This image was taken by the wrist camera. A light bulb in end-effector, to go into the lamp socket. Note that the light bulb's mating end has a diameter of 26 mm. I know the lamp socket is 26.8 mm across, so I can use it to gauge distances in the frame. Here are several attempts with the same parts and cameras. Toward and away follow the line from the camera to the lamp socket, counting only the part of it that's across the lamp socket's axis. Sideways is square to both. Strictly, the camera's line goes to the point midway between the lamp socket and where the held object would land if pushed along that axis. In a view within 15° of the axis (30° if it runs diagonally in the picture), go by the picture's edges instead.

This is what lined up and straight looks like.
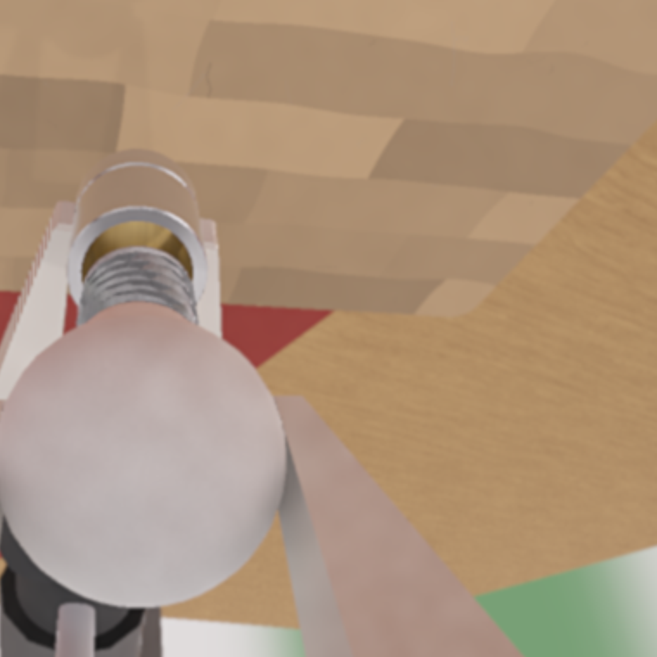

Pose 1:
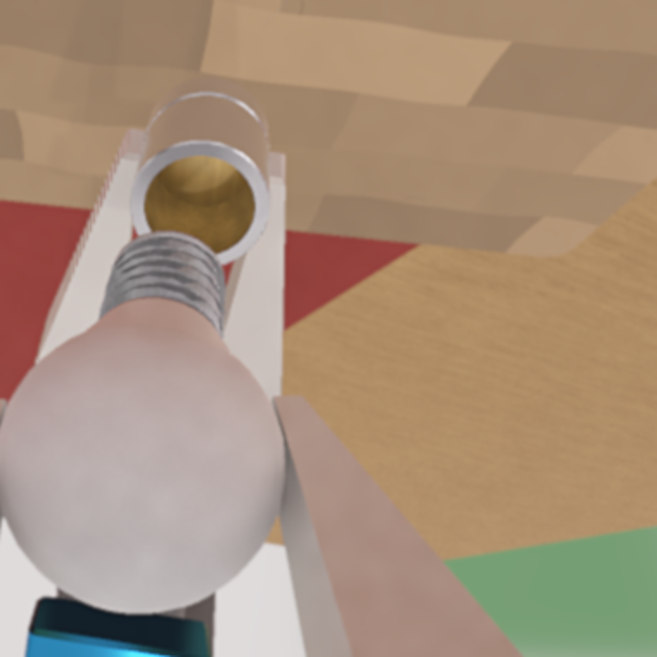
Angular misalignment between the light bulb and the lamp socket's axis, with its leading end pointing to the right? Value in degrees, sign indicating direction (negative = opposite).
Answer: 0
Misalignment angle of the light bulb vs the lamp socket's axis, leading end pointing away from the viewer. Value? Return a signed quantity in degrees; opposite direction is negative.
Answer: 0
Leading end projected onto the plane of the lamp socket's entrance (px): (175, 224)

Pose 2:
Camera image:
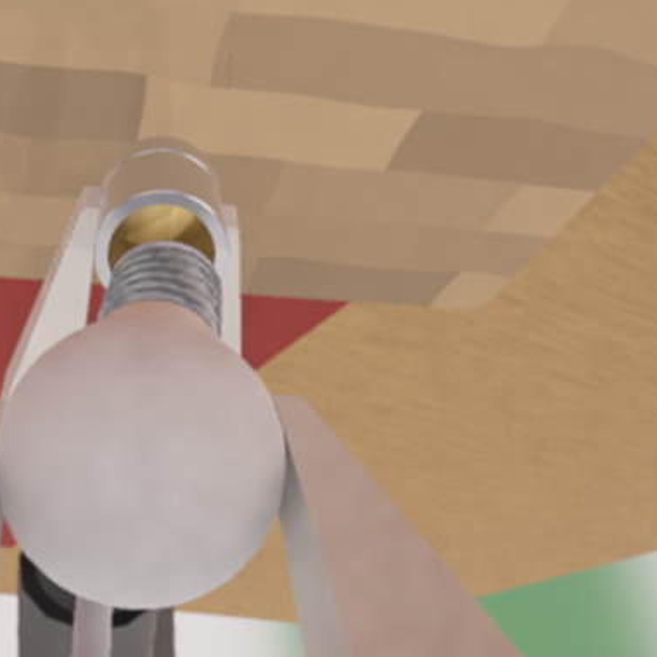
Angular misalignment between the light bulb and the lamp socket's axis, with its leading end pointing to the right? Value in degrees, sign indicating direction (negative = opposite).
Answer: 5
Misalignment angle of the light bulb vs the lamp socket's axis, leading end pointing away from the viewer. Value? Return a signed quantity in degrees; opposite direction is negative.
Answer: -2
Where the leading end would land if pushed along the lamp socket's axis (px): (164, 249)

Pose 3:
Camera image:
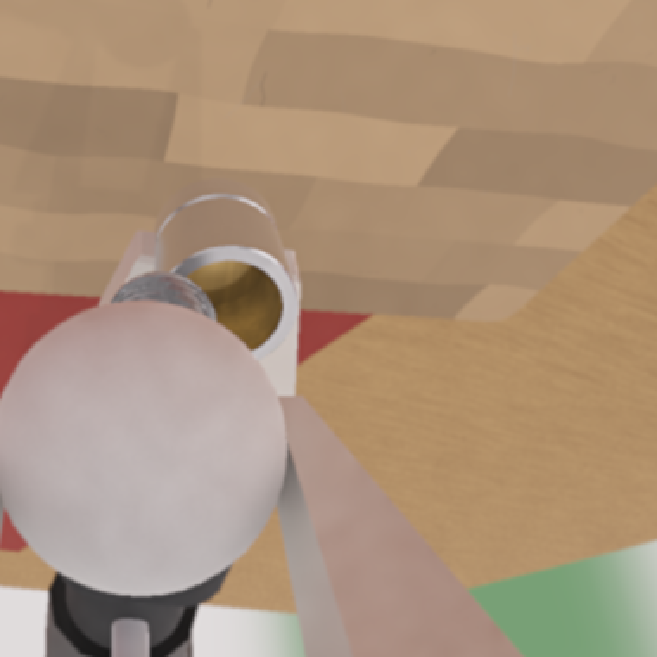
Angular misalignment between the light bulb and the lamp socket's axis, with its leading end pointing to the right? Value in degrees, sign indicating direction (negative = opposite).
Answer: 3
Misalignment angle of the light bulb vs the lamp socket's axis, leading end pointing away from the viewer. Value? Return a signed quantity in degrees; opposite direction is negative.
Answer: 11
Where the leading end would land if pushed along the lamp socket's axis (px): (160, 313)

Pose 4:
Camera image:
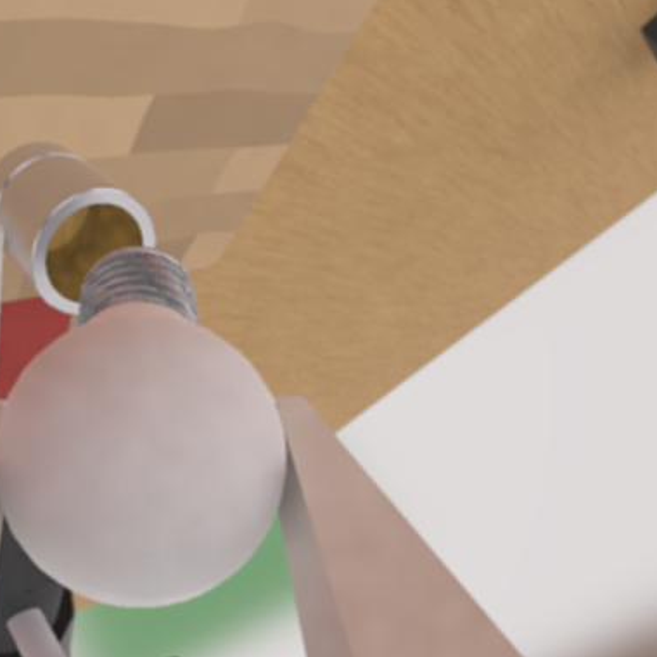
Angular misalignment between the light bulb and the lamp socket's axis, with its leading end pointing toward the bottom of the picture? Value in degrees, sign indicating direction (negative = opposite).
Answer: -20
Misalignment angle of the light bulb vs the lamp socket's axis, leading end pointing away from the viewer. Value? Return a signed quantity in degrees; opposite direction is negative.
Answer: 18
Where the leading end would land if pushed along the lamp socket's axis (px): (95, 255)

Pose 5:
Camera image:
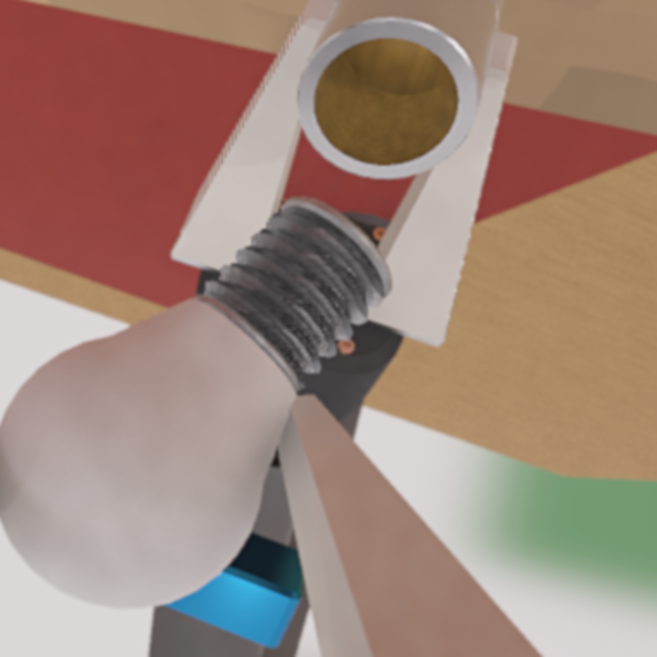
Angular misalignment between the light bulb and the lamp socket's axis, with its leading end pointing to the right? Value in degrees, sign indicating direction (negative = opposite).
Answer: 23
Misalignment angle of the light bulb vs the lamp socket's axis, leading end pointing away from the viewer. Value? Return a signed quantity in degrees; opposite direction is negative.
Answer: -25
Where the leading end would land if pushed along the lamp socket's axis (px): (372, 149)
